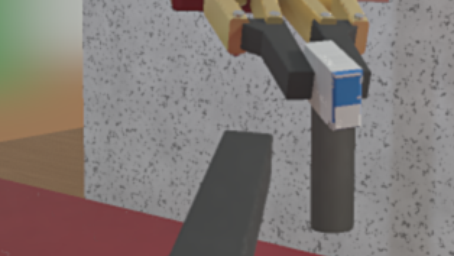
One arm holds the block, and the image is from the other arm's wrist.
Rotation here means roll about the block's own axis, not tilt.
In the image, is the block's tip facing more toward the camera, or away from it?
toward
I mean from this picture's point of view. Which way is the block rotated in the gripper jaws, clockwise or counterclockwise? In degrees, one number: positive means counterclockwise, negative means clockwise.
+5.6
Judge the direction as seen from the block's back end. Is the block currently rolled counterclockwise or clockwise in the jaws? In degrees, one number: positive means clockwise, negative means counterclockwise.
+5.6
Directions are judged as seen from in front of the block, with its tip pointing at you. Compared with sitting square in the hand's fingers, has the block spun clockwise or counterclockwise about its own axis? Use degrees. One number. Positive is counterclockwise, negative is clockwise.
+5.6
